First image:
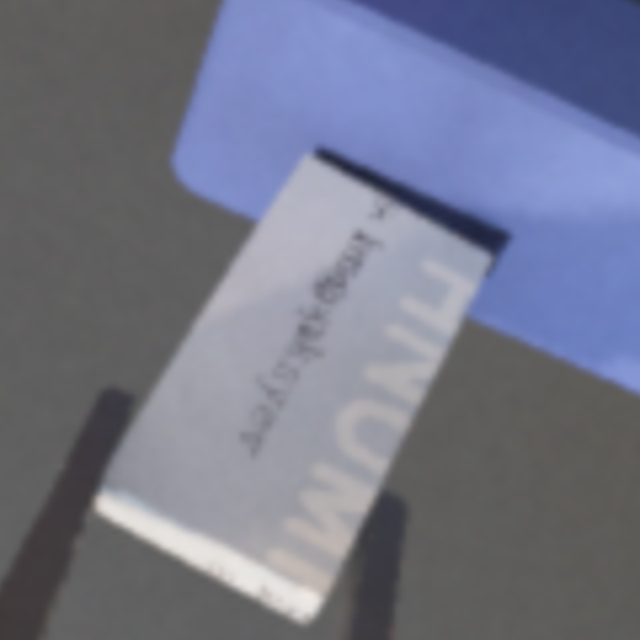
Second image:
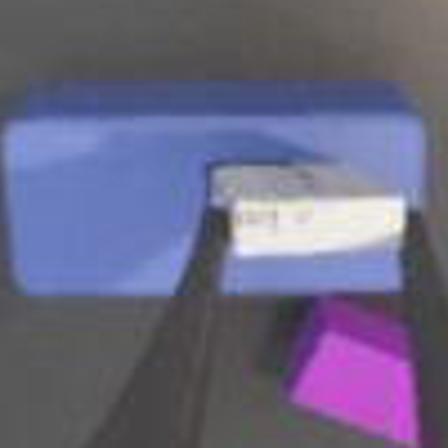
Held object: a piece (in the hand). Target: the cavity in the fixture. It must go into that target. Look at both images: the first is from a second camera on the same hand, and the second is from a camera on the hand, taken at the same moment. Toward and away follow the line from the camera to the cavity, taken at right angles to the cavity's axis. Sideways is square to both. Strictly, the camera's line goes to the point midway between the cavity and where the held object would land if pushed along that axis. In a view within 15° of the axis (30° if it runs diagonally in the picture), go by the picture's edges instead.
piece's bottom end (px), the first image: [391, 220]
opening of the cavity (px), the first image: [404, 213]
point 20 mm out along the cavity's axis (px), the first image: [363, 316]
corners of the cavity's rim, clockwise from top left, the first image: [318, 144], [514, 234], [488, 278], [298, 192]
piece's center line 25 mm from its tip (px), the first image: [308, 366]
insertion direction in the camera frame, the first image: [0.12, -0.68, 0.72]
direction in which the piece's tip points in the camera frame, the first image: [0.30, -0.74, 0.60]
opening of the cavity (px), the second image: [272, 182]
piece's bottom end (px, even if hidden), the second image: [278, 185]
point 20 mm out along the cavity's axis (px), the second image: [275, 215]
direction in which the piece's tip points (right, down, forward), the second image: [-0.16, -0.16, 0.97]
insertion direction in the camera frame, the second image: [-0.06, -0.35, 0.93]
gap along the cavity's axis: 2 mm
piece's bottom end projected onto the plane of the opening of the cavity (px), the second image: [278, 181]
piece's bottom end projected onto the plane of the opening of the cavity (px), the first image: [396, 210]

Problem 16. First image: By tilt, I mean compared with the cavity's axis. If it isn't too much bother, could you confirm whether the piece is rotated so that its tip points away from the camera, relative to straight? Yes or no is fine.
No

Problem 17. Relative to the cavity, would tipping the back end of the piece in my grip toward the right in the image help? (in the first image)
Yes

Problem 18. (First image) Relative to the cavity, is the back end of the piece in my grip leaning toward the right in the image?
No

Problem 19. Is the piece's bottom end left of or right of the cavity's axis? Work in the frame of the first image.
left

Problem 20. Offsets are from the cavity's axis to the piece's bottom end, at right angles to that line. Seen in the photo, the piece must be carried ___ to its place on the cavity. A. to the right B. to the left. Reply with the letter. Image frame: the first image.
A

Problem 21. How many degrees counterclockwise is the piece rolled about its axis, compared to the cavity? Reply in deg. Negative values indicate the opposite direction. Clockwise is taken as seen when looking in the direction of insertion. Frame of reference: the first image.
0.0
